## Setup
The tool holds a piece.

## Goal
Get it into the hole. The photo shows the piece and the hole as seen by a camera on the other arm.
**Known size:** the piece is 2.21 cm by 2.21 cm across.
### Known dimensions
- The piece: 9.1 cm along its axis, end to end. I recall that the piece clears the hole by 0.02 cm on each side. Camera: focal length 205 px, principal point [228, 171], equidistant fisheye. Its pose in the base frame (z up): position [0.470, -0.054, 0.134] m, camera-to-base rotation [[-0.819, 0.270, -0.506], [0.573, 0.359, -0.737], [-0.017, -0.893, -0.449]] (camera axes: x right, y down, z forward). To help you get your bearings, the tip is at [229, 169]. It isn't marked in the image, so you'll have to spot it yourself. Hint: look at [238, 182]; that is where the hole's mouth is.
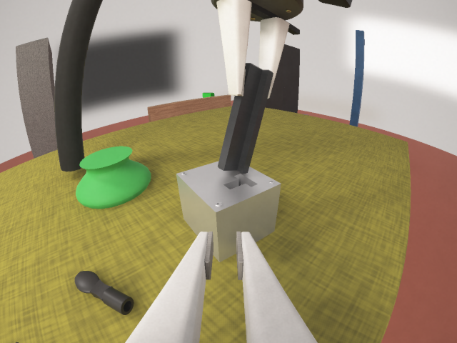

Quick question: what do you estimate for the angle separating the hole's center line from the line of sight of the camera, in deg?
60°
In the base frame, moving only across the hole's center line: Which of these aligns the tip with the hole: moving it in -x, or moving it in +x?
+x
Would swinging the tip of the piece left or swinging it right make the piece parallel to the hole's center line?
Right
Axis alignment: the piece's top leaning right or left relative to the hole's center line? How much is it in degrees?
Right, 14°
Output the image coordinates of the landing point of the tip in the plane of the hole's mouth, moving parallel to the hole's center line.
[230, 173]
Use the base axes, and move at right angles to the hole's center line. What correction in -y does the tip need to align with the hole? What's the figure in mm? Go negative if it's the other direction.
-17.7
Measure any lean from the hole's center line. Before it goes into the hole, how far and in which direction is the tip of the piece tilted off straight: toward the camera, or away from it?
12° toward the camera
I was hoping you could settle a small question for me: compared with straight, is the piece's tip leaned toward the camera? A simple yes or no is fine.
Yes
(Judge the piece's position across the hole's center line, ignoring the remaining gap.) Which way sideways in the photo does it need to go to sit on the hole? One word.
right
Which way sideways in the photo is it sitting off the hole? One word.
left
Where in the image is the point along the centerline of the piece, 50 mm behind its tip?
[244, 113]
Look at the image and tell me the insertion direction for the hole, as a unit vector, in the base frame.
[0.00, 0.00, -1.00]
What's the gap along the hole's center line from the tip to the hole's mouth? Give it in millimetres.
3.4 mm
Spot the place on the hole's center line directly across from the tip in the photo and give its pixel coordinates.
[238, 179]
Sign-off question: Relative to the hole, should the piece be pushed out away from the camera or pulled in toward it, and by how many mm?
In toward the camera, 17.0 mm
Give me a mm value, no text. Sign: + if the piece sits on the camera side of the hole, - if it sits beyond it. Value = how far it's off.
-17.0
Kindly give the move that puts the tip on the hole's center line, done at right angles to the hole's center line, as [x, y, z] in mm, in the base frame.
[4.6, 17.7, 0.0]
